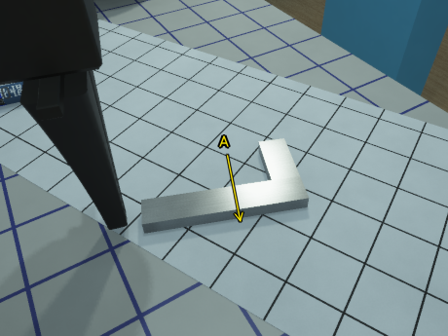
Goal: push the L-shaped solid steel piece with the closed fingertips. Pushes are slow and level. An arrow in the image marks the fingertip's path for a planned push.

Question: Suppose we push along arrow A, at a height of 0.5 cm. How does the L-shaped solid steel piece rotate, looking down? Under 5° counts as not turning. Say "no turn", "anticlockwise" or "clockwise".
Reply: anticlockwise
